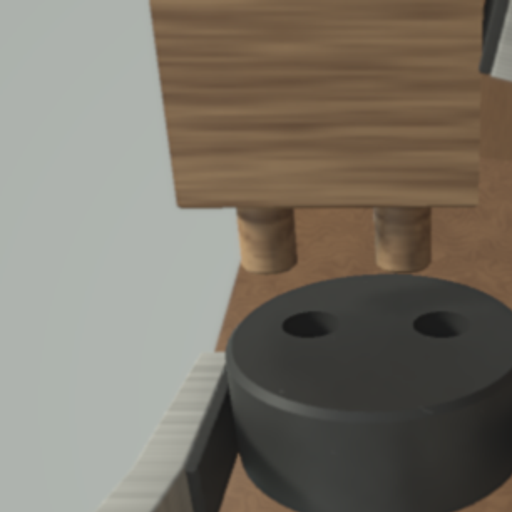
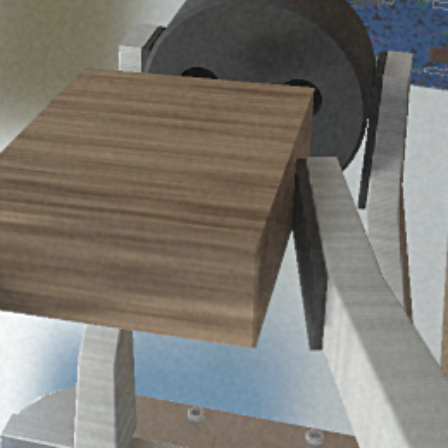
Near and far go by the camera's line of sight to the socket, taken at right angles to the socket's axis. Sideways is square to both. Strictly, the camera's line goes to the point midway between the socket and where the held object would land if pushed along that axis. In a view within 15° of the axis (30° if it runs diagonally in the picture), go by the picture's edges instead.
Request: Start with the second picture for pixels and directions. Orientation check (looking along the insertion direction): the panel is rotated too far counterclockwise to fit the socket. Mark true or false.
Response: True
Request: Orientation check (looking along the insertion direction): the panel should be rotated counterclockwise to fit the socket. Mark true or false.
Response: False
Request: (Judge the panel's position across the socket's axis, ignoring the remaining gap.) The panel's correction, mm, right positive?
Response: 6 mm
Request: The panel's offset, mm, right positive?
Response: -6 mm
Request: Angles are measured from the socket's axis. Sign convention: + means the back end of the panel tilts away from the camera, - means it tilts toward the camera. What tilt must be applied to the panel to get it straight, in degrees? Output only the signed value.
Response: +4
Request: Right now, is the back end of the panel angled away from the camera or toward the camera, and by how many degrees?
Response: Toward the camera, 4 degrees
